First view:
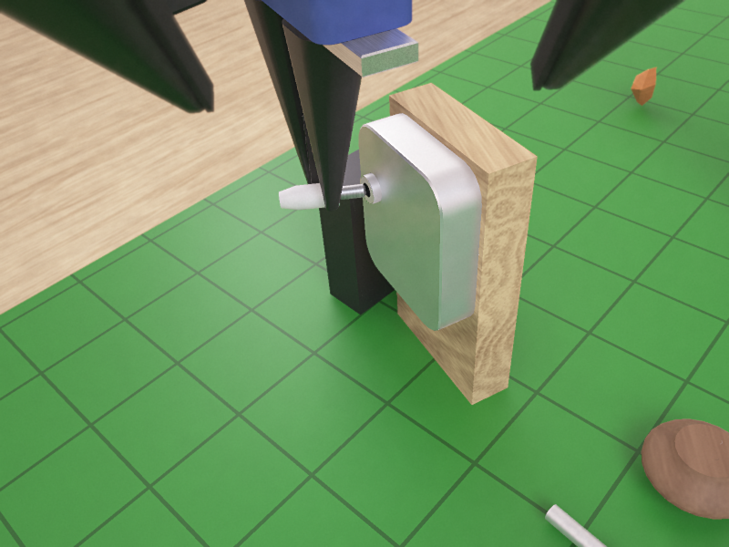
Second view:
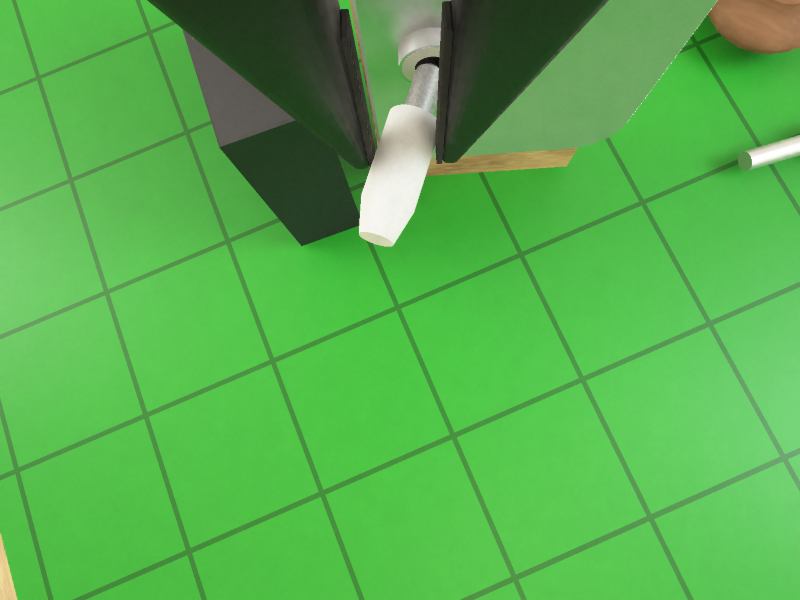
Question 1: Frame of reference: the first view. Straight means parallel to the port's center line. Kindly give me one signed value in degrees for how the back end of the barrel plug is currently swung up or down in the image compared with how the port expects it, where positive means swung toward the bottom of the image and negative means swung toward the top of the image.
-12.4°

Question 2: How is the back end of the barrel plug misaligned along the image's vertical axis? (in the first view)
Tilted up

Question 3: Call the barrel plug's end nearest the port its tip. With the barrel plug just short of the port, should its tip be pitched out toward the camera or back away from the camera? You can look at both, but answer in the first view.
Back away from the camera

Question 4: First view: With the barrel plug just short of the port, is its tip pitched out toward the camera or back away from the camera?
Out toward the camera
